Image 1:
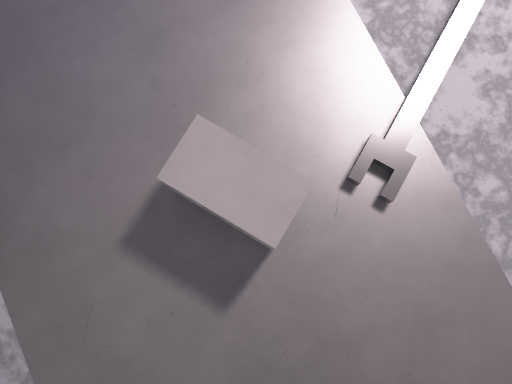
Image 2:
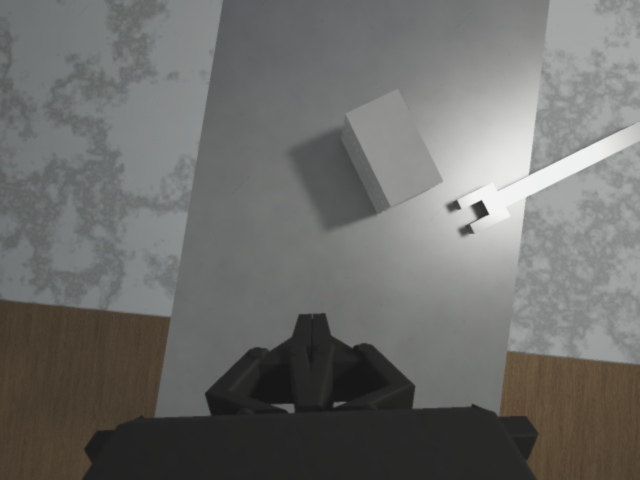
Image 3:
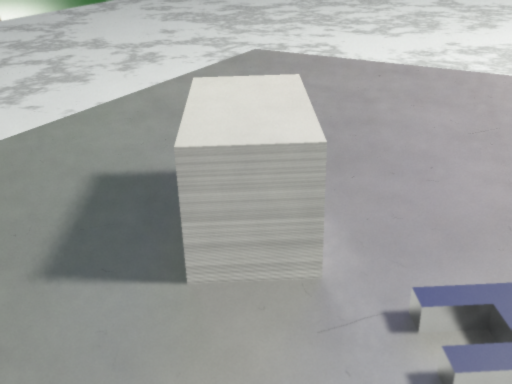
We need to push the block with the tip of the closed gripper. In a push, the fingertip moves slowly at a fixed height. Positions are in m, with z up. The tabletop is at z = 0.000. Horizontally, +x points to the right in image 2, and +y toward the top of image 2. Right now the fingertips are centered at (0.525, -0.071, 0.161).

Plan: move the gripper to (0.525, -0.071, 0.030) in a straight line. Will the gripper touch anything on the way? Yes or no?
No
